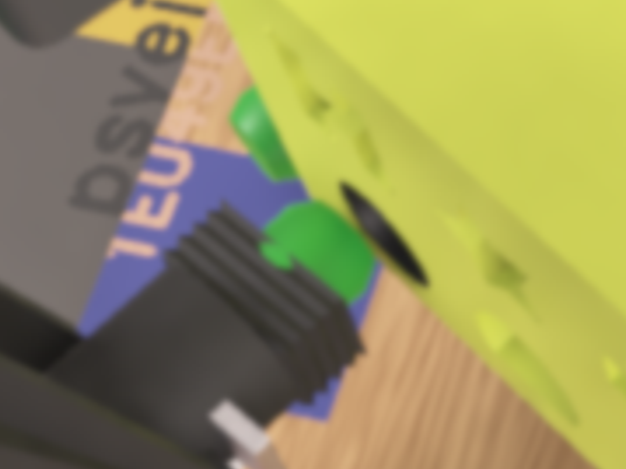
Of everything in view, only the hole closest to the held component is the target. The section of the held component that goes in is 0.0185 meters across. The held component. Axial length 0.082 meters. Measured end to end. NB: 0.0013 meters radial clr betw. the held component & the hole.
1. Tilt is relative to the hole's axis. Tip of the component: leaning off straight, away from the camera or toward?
Away
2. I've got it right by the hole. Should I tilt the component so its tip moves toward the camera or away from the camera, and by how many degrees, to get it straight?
Tip toward the camera, 4°
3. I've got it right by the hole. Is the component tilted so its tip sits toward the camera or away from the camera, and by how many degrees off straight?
Tip away from the camera, 4°
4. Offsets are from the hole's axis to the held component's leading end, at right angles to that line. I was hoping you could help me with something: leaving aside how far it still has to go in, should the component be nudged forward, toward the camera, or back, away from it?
forward
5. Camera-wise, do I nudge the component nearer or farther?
nearer
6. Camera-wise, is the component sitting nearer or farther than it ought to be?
farther
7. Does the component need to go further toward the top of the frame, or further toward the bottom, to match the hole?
Further toward the bottom
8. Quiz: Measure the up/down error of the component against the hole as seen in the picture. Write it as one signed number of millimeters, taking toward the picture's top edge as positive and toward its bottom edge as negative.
+4.3 mm
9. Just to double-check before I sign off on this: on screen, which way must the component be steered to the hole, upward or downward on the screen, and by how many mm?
Downward, 4.3 mm
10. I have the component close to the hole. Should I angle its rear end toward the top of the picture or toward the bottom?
Top
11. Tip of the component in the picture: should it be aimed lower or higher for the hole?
lower
